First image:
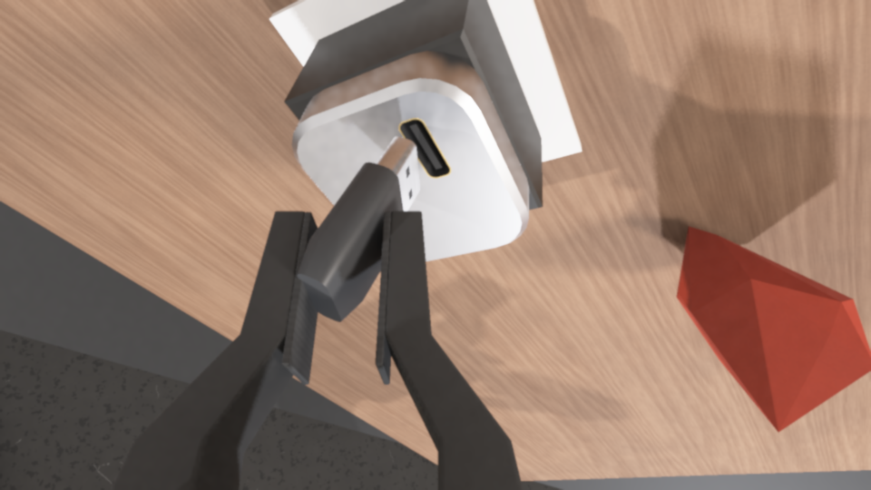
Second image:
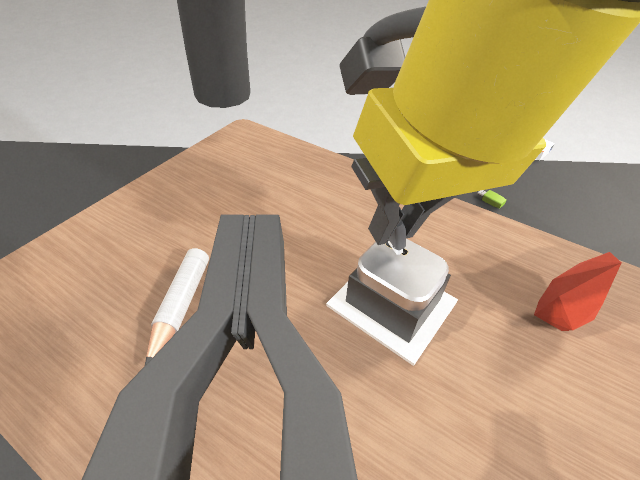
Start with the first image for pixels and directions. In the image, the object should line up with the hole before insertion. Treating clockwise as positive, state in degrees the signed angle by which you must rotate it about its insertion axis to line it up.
-26°
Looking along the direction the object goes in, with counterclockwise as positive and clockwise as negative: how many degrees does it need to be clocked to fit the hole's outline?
26°
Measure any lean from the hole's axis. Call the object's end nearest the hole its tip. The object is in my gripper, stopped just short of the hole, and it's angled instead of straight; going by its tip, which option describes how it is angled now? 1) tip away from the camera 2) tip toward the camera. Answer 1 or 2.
2
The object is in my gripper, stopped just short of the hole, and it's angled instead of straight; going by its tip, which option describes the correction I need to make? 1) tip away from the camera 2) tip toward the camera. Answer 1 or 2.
1
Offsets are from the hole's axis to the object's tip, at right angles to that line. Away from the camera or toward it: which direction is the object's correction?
Toward the camera.
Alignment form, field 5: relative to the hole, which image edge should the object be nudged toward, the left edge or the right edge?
Right edge
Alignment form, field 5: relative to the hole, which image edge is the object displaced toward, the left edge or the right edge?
Left edge
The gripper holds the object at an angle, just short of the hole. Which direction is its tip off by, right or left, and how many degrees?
Right, 16 degrees
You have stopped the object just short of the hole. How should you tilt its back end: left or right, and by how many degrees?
Right, 16°
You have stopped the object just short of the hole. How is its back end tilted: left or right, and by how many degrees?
Left, 16°
